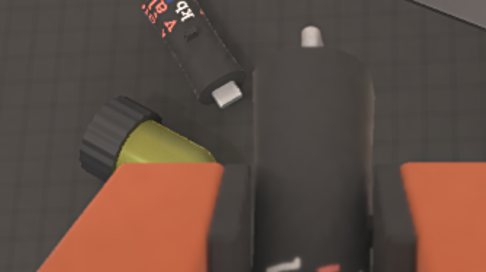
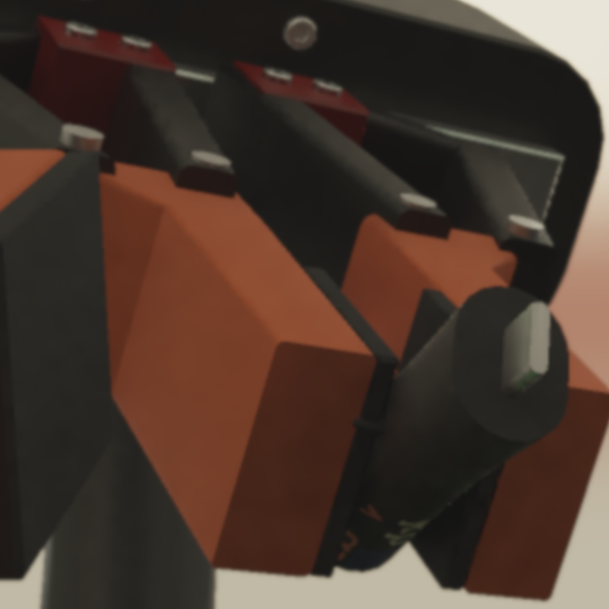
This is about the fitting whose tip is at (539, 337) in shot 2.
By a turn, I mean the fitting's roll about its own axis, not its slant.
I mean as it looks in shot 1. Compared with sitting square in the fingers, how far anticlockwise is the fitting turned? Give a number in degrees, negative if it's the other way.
8

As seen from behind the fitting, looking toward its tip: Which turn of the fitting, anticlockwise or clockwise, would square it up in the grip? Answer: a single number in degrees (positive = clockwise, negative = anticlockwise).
8

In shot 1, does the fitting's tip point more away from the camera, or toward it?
away
